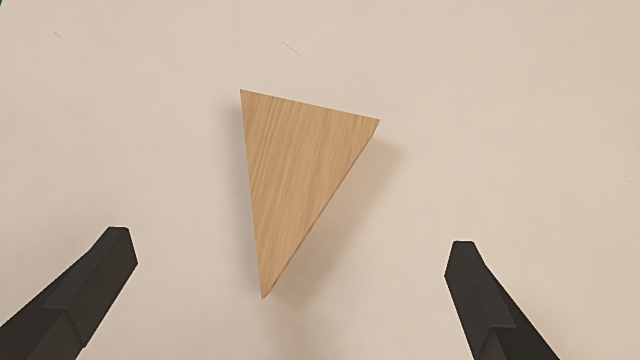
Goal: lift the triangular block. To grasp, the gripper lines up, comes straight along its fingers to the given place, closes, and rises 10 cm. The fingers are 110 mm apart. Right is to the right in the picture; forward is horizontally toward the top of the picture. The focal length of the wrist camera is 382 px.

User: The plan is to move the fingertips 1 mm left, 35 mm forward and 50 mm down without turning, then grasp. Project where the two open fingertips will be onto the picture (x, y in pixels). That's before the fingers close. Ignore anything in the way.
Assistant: (186, 175) and (408, 184)

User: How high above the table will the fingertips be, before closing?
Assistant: 18 mm

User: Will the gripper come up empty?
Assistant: No

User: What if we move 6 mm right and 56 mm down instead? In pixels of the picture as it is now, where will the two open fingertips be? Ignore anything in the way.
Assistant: (199, 245) and (421, 254)

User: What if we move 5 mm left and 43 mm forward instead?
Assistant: (131, 127) and (428, 139)
